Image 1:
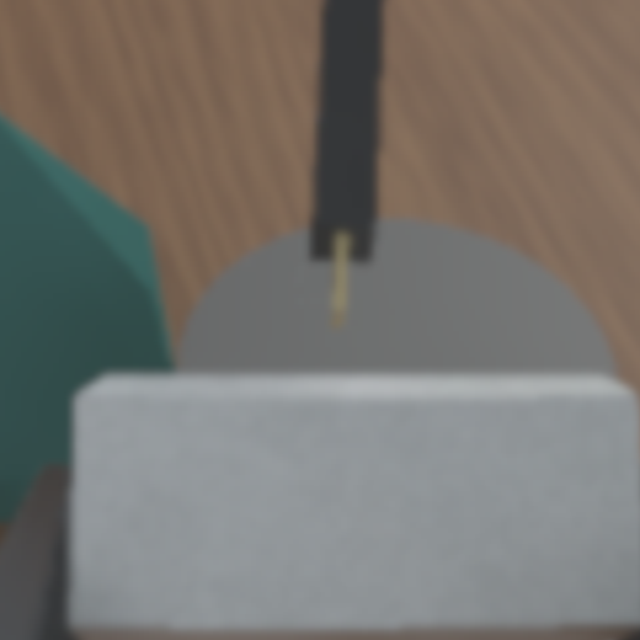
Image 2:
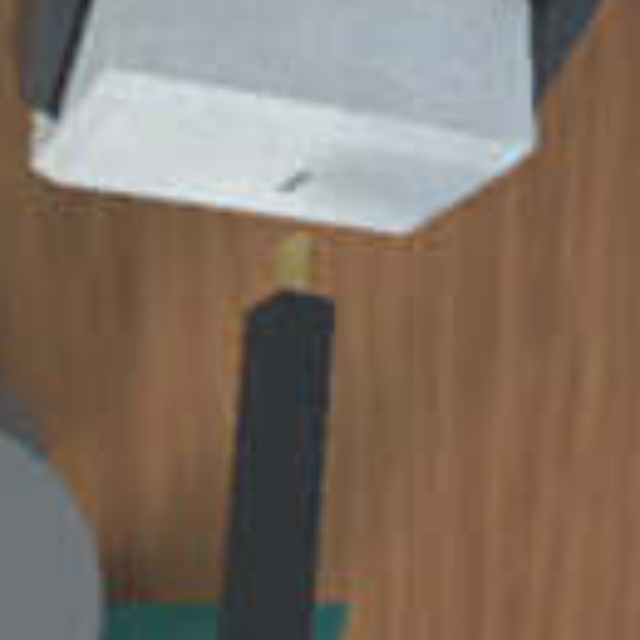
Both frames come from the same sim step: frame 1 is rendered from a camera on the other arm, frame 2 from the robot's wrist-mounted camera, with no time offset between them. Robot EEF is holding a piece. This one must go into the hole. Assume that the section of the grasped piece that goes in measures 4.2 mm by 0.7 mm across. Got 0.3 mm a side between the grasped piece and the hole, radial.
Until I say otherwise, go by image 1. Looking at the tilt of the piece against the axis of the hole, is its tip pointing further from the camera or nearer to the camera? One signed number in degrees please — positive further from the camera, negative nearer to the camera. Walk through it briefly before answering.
Tip at (338, 319)
20 mm back along its center line: (350, 48)
If it were straight, that would be at (333, 47)
The difference has a component of 1.0 px further from the camera
At about 6.1 px/mm, that's 1.0 / 6.1 = 0.2 mm
Its rear end leans asin(0.2 / 20) = 1° that way, so its tip points nearer to the camera
Answer: -1
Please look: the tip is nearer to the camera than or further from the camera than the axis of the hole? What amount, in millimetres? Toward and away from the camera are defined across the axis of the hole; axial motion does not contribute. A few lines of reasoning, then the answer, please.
Image 1: tip at (338, 319), hole at (319, 413)
Image 2: tip at (294, 239), hole at (295, 182)
Let g be the gap along the axis, d the offset away from image 1's camera, and s the offset to the right in image 1
s ≈ 1.3 mm
In image 1 it looks 6.2 mm out along the axis: 0.97 g - 0.24 d = 6.2
In image 2 it looks 4.4 mm out along the axis: 0.94 g + 0.31 d - 0.15 s = 4.4
Solving: g = 5.7 mm, d = -2.6 mm
Answer: 2.6 mm nearer
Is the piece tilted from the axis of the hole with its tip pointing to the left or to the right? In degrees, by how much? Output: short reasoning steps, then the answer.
Tip at (338, 319)
20 mm back along its center line: (350, 48)
If it were straight, that would be at (333, 47)
The difference has a component of 16.6 px to the right
At about 14.17 px/mm, that's 16.6 / 14.17 = 1.2 mm
Its rear end leans asin(1.2 / 20) = 3° that way, so its tip points to the left
Answer: 3° left
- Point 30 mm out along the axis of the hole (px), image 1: (315, 10)
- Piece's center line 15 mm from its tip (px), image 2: (280, 428)
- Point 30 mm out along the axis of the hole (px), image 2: (289, 557)
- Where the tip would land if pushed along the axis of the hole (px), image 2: (295, 169)
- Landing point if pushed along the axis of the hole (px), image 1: (339, 403)
